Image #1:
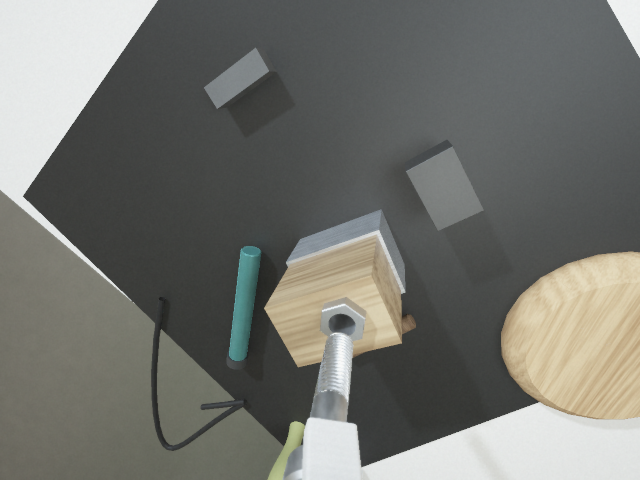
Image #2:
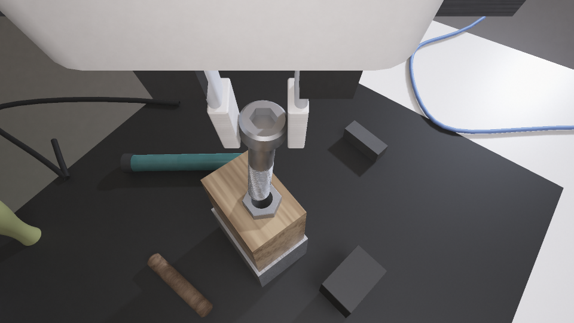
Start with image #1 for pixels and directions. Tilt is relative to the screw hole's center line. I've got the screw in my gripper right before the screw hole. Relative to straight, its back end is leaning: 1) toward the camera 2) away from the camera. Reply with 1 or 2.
1

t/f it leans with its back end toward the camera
true

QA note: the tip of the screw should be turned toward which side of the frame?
Right

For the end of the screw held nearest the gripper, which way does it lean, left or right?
right

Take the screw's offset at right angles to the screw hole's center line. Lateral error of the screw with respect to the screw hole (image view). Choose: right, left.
Right
